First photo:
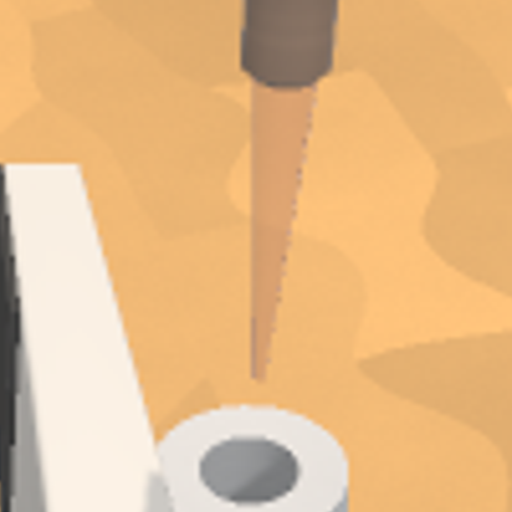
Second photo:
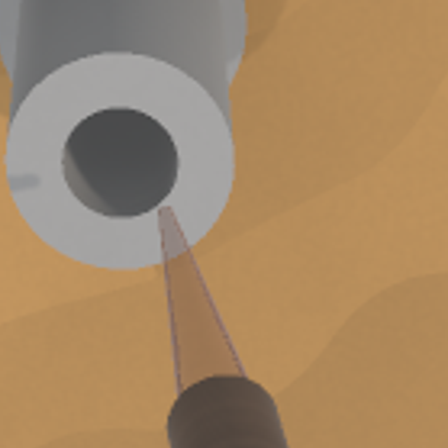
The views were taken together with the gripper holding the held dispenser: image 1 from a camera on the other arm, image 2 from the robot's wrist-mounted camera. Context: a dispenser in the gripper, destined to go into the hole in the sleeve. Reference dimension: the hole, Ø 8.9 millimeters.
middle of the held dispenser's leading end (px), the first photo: (258, 377)
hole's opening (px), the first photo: (249, 469)
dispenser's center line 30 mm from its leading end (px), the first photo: (284, 74)
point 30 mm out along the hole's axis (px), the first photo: (250, 199)
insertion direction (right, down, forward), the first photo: [0.10, 0.78, 0.61]
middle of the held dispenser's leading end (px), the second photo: (165, 212)
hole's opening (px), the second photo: (120, 163)
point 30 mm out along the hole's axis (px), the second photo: (119, 333)
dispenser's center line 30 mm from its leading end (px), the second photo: (220, 416)
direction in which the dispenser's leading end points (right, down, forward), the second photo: [-0.17, -0.60, 0.78]
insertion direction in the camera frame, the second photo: [-0.06, -0.56, 0.83]
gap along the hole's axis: 8 mm
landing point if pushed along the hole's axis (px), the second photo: (164, 170)
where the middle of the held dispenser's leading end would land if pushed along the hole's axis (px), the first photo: (257, 445)
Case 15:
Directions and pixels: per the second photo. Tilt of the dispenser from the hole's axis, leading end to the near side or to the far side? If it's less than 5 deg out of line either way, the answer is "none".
none
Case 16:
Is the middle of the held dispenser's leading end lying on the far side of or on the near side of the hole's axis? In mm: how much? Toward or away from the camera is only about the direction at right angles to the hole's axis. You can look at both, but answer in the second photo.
far side, 1 mm
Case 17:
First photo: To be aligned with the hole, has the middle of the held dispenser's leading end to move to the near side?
yes
